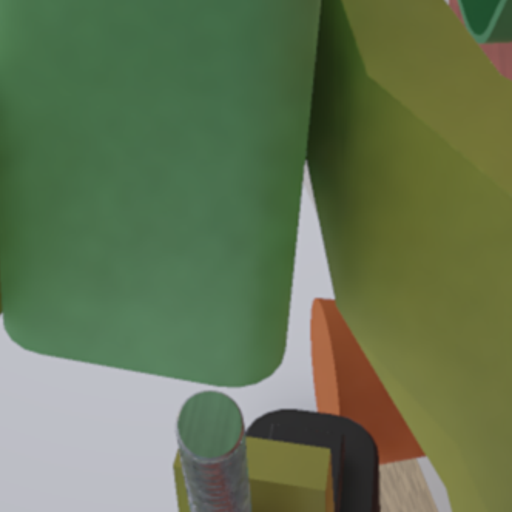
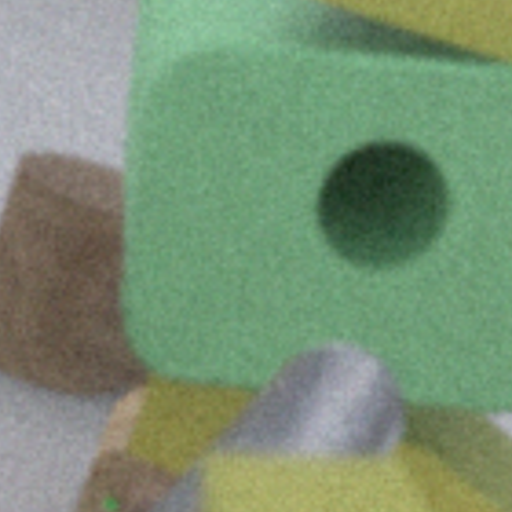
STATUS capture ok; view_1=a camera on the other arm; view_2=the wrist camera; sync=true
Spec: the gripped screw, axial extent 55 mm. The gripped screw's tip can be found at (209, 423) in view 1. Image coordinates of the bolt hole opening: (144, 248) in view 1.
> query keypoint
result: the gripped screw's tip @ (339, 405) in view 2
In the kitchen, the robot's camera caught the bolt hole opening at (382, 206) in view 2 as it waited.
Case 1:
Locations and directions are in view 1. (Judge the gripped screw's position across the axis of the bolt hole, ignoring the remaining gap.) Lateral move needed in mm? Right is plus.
-7.3 mm
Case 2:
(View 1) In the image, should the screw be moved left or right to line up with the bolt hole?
Left
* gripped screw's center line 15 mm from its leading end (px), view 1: (216, 476)
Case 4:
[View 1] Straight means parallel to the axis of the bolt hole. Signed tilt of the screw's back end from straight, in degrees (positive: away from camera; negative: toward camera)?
+18°
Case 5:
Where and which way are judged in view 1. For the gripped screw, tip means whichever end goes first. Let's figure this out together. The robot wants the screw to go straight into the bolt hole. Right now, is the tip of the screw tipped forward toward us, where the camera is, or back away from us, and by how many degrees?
Forward toward us, 18 degrees.
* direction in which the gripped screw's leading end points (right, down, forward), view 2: [0.39, -0.35, 0.85]
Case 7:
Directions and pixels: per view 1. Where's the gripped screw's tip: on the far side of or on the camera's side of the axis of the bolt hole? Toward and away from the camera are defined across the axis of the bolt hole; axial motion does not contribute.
far side
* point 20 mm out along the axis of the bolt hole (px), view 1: (142, 402)
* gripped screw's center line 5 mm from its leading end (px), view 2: (318, 431)
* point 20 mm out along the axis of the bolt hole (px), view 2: (421, 275)
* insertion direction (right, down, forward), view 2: [0.08, -0.36, 0.93]
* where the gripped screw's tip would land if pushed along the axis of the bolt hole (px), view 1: (220, 229)
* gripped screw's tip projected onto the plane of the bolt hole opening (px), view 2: (303, 292)
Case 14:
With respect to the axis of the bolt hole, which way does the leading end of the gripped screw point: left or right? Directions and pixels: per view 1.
left
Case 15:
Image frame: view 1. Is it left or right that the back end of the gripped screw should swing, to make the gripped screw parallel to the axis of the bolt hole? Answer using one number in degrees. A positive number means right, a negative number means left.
-6
